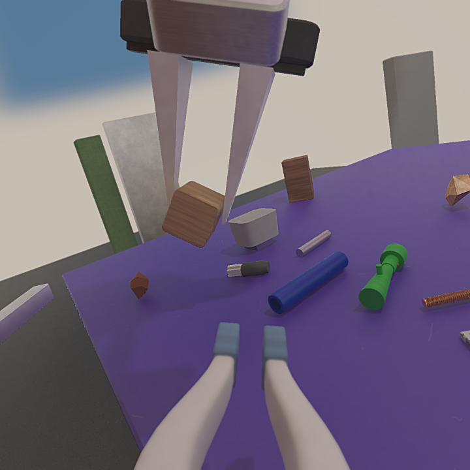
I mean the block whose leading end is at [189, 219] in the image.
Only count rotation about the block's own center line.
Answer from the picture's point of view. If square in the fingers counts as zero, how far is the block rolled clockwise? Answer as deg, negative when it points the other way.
15
